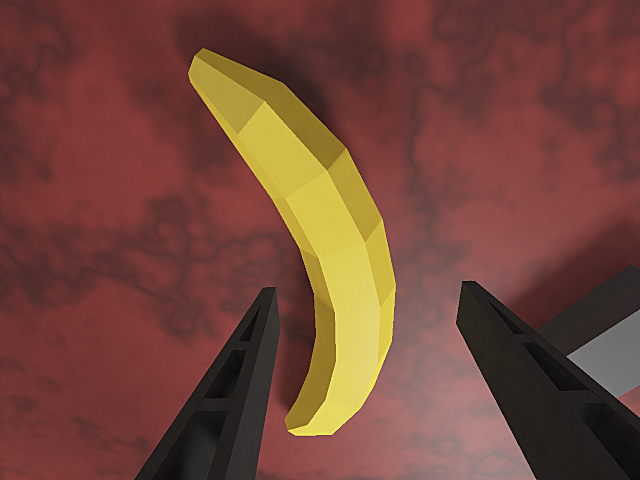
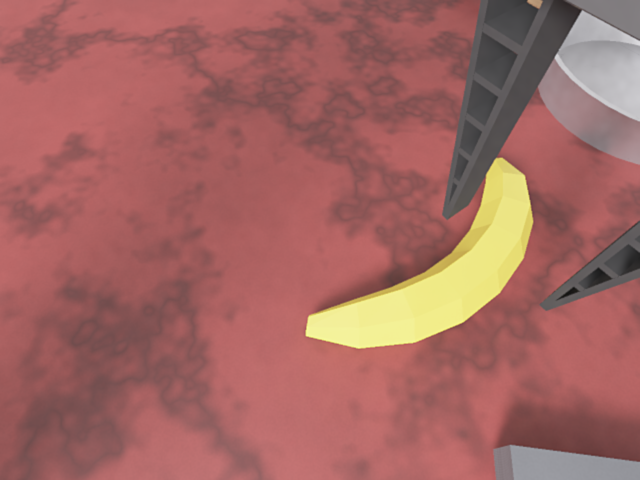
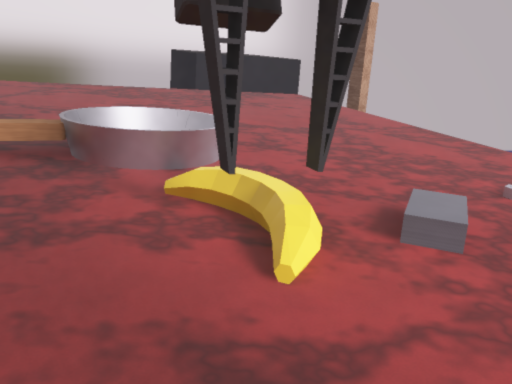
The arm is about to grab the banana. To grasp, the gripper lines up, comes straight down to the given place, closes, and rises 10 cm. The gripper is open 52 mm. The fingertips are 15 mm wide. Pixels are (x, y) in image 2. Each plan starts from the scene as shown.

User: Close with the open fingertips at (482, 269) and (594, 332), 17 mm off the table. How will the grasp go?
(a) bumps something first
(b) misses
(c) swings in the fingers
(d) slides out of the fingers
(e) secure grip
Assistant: a

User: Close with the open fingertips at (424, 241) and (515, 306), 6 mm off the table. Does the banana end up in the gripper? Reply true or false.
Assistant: true

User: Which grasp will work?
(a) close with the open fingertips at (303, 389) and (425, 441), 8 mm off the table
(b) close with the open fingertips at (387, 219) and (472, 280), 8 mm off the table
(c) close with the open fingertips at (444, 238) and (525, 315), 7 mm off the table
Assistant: (c)

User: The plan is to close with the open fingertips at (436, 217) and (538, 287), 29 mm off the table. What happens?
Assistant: The fingers miss it, and close on air.
